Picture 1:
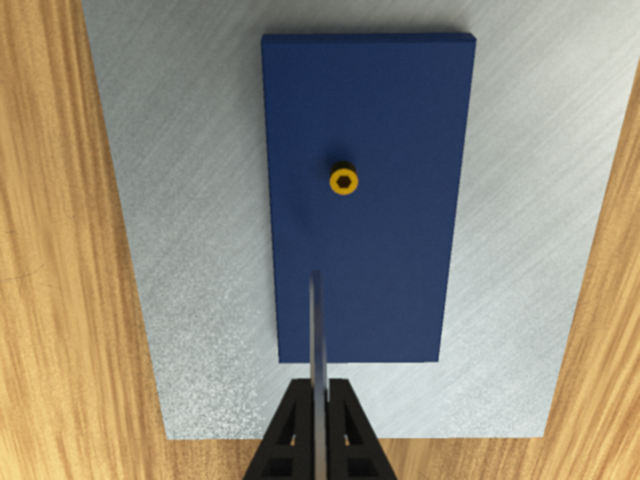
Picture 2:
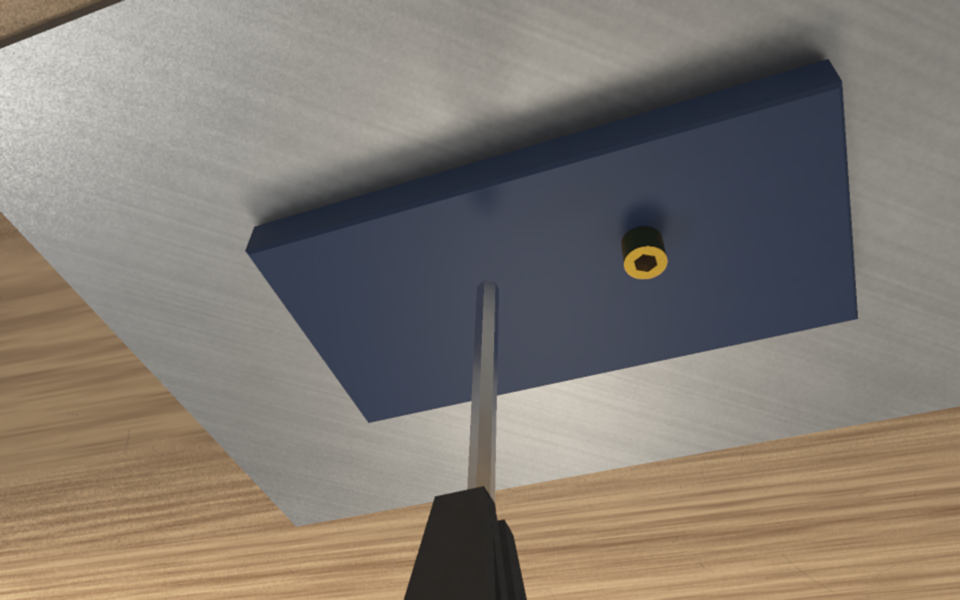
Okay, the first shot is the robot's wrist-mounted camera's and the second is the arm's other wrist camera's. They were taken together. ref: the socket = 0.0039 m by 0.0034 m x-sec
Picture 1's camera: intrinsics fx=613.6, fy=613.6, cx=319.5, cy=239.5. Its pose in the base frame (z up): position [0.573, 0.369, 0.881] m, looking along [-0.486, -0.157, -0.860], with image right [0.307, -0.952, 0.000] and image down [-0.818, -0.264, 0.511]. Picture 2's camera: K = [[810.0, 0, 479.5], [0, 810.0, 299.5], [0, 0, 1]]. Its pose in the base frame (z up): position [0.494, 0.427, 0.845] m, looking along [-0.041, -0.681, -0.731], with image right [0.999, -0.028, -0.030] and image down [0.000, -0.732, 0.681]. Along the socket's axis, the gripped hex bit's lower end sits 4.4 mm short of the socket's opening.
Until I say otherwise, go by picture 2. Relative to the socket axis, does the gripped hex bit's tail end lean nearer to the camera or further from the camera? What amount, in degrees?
further, 1°
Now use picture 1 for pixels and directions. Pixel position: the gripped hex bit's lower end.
(316, 274)
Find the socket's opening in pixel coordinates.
(343, 181)
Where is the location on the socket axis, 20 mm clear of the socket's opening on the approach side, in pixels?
(347, 222)
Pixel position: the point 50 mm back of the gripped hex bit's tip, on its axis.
(319, 429)
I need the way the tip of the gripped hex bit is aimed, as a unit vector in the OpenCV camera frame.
[-0.02, -0.52, 0.86]
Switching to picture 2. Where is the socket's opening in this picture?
(645, 263)
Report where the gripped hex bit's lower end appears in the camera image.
(488, 287)
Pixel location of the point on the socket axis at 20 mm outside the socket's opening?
(663, 357)
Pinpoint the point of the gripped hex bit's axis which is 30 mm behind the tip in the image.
(482, 448)
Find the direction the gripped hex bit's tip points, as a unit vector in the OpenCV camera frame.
[0.03, -0.69, 0.72]
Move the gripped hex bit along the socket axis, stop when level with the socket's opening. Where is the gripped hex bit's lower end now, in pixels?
(488, 268)
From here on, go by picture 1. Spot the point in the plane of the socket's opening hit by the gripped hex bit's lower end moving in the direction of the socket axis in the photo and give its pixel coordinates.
(316, 264)
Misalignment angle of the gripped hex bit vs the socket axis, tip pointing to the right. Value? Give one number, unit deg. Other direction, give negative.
-1
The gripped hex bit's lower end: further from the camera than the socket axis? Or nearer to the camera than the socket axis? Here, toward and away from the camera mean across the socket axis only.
further
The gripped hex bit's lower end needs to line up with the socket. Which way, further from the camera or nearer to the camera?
nearer
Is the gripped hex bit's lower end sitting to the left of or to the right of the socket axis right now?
left
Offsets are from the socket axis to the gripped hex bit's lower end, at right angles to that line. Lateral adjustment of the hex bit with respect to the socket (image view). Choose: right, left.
Right
